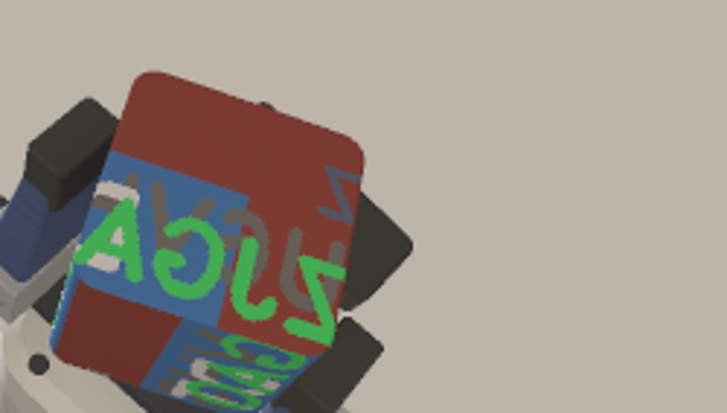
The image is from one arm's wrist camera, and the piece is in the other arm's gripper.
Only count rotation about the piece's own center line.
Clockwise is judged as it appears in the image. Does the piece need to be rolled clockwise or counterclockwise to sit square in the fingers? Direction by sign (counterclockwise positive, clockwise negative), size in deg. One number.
-26.0

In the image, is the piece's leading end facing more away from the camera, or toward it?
toward
